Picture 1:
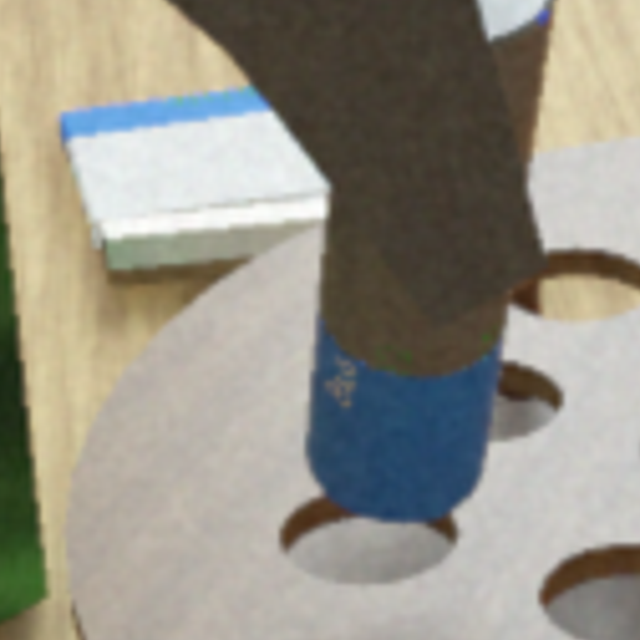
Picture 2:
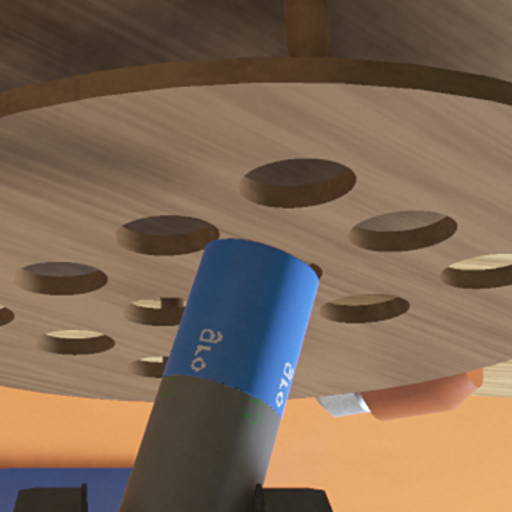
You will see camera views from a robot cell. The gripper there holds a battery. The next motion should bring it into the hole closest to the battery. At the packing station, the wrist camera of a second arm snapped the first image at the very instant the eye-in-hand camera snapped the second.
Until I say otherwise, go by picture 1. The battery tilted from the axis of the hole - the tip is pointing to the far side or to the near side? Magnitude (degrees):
18.6° to the far side

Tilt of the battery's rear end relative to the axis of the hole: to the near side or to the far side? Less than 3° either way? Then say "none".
near side

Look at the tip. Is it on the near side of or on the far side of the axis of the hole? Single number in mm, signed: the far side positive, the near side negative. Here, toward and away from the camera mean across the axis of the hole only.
-4.5

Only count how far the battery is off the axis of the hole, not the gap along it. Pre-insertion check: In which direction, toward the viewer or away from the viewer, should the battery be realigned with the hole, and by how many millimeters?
Away from the viewer, 4.5 mm

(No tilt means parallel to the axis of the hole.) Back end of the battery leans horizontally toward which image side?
Right

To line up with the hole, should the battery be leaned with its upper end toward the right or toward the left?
Its upper end should be leaned toward the left.
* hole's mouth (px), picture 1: (368, 533)
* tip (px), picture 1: (394, 455)
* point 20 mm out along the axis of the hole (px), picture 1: (357, 320)
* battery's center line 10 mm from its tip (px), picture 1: (404, 371)
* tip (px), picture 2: (261, 264)
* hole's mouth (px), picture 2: (296, 184)
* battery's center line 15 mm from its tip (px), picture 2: (226, 380)
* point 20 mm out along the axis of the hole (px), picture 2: (311, 340)
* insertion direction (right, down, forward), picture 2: [0.00, -0.87, 0.48]
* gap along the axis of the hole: 10.2 mm
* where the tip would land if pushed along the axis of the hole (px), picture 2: (255, 188)
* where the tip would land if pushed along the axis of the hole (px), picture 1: (400, 564)

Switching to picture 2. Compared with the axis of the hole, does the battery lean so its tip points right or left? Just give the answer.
right
